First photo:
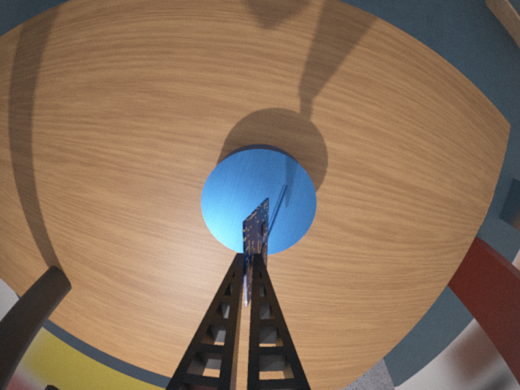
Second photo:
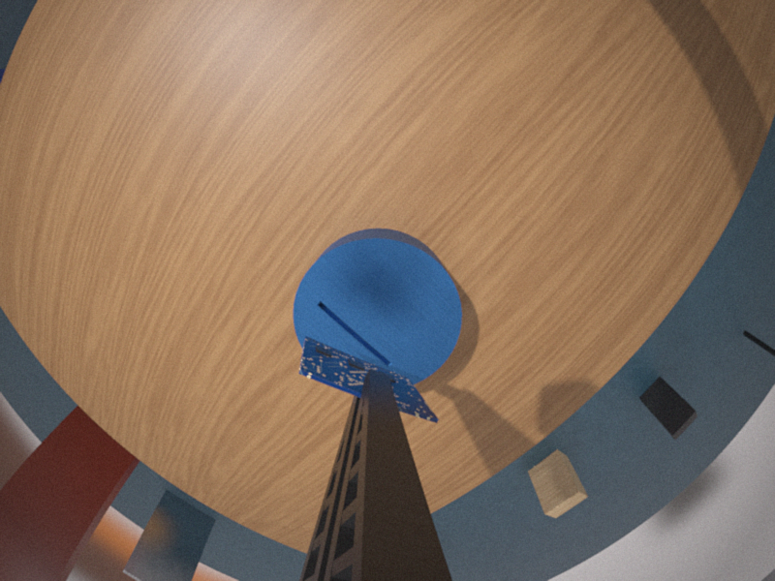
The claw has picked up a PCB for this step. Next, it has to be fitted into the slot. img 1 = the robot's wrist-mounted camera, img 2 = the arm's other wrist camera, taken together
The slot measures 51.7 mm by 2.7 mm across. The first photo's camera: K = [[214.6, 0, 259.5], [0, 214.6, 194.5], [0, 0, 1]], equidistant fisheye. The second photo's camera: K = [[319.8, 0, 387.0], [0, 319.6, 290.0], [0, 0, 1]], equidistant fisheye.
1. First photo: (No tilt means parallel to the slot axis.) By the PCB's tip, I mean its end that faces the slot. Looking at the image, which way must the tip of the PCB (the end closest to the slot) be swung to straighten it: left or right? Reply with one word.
left
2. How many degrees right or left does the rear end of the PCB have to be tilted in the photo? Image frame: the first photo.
16° right.
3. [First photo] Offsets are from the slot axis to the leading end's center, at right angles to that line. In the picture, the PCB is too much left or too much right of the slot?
Too much left
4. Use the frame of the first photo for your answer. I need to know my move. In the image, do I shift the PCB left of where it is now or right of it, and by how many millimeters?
Right of it, 6.4 mm
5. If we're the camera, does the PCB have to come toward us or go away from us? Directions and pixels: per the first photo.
away from us
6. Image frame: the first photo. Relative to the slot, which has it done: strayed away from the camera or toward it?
toward
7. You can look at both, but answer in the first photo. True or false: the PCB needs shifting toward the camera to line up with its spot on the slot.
False
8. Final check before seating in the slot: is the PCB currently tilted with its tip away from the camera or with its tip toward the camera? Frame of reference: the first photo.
It is tilted with its tip 7° away from the camera.
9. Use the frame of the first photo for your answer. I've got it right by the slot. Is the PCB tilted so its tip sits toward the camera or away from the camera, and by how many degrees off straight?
Tip away from the camera, 7°
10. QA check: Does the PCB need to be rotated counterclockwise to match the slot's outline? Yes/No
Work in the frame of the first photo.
No
